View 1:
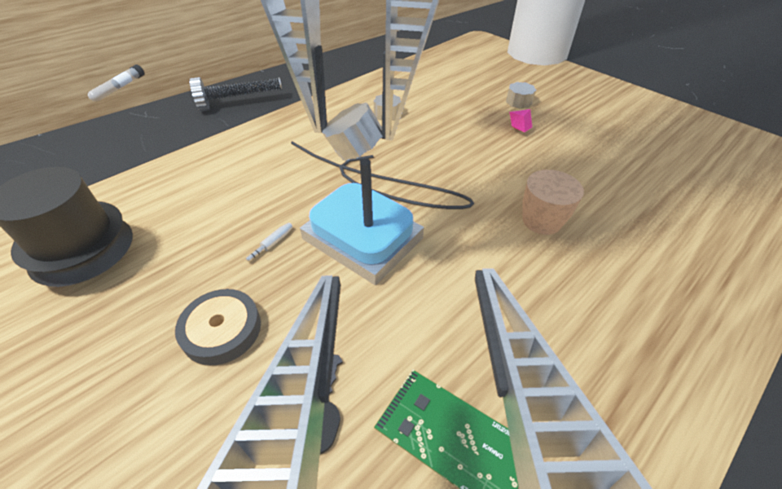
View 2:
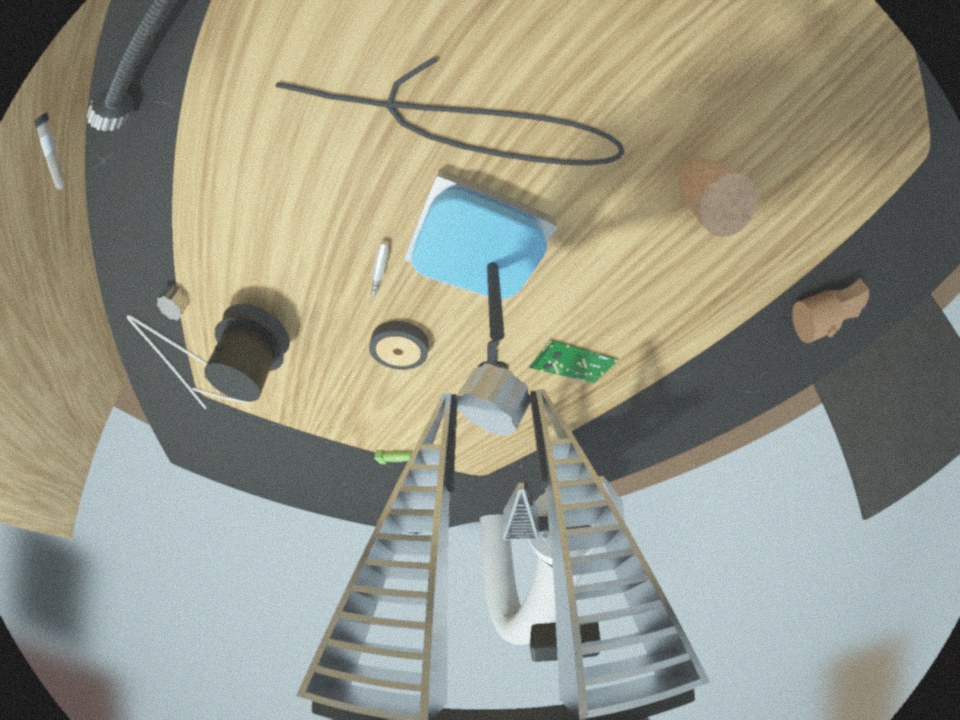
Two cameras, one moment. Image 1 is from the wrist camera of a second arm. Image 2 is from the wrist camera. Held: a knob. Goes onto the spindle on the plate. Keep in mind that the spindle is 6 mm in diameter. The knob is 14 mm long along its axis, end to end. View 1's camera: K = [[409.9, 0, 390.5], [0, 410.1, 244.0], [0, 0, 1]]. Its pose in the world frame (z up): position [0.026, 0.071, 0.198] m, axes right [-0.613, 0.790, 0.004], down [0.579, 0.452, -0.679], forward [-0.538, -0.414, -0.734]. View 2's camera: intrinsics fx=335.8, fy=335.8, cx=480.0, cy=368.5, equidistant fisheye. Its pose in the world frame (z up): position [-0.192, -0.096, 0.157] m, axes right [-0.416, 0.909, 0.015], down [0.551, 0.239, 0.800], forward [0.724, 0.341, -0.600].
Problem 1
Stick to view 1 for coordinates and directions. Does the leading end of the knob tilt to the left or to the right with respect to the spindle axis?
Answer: Right

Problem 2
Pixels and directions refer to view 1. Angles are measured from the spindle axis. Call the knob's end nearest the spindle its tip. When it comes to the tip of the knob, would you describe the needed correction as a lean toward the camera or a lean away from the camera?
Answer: Away

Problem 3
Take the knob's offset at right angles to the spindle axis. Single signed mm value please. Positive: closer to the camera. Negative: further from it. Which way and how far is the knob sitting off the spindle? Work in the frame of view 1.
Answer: 9

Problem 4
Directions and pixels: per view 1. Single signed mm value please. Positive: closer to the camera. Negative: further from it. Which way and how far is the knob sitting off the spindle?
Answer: 9

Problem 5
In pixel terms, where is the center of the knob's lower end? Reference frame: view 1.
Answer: [361, 143]

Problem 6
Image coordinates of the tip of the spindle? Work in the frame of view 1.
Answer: [365, 161]

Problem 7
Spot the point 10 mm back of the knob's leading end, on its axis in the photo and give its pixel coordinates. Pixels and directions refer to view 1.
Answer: [350, 126]

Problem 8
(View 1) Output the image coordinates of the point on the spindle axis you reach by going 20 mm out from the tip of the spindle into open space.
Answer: [363, 128]

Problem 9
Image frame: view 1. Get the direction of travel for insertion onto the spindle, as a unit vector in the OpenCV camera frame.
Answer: [0.00, 0.68, 0.73]

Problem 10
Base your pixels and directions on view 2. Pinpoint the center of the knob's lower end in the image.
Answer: [501, 386]

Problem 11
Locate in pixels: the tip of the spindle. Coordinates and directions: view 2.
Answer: [497, 335]

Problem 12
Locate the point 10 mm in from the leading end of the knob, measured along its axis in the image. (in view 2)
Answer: [489, 406]

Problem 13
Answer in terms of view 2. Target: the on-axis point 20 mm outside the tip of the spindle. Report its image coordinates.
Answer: [499, 377]

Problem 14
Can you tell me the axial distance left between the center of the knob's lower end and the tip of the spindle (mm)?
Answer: 17 mm

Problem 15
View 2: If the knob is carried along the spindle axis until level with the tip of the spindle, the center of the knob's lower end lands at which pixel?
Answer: [499, 351]

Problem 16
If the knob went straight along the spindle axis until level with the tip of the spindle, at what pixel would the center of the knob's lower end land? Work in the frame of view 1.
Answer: [362, 172]

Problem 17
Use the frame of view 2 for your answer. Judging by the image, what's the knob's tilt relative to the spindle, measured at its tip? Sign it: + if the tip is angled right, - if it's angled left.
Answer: 29°
